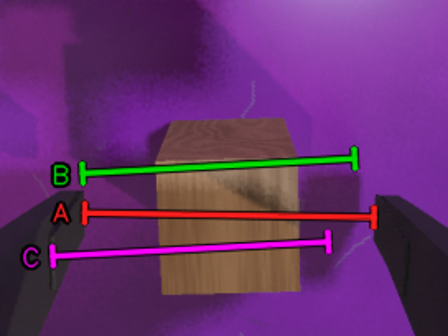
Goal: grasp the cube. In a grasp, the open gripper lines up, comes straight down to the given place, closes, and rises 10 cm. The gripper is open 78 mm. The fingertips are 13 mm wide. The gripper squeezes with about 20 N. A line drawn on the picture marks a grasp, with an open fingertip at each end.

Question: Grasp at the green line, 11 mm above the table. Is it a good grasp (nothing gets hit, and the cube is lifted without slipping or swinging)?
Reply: Yes
